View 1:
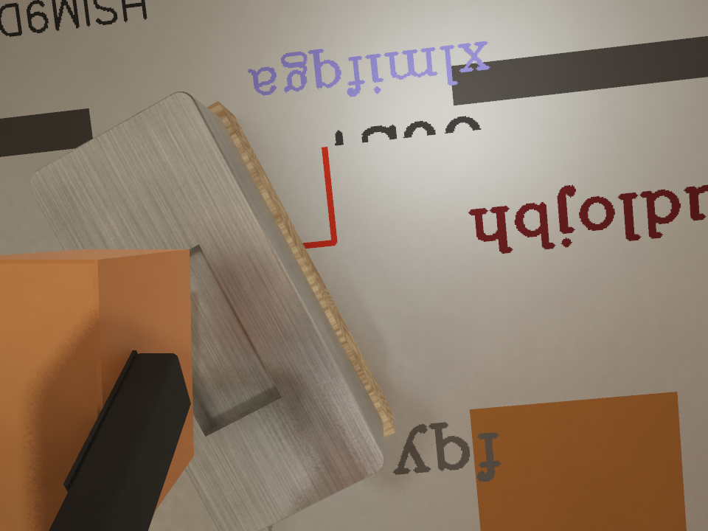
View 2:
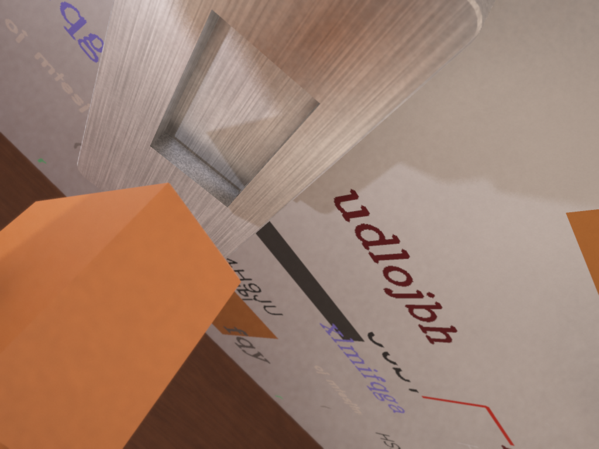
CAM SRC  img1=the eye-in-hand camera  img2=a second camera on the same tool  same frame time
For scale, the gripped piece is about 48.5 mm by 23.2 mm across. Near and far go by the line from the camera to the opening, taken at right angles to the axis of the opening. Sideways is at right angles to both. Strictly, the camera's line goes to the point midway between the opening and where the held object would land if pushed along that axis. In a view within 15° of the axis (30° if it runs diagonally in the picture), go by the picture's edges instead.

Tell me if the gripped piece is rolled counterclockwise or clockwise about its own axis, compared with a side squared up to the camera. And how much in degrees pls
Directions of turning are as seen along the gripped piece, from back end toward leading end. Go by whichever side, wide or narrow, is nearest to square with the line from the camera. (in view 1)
clockwise, 30.4°
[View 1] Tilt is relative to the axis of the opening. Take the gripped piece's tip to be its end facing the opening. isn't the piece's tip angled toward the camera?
no
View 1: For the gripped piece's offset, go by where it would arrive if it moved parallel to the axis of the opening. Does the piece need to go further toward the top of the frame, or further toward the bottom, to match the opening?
Further toward the bottom
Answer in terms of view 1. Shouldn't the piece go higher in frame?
No
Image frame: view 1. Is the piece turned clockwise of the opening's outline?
Yes.
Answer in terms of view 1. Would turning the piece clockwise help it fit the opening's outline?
No.
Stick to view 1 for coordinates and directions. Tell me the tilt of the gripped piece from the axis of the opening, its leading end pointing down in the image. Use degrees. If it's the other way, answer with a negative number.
-1.5
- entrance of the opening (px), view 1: (202, 341)
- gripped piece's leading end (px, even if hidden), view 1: (142, 353)
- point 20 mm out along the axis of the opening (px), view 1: (175, 358)
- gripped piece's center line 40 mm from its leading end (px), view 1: (30, 419)
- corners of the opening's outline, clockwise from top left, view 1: (122, 285), (198, 244), (281, 397), (205, 436)
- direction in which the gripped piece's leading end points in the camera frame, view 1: [0.00, -0.07, 1.00]
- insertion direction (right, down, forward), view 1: [0.04, -0.06, 1.00]
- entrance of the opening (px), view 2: (221, 128)
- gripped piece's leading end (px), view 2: (130, 236)
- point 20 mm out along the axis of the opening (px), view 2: (170, 184)
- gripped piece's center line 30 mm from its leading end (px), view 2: (14, 357)
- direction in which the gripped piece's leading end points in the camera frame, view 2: [0.46, -0.67, 0.58]
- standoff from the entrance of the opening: 3.23 cm
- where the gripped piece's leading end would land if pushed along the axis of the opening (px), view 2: (215, 140)
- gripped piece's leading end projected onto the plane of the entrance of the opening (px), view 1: (192, 327)
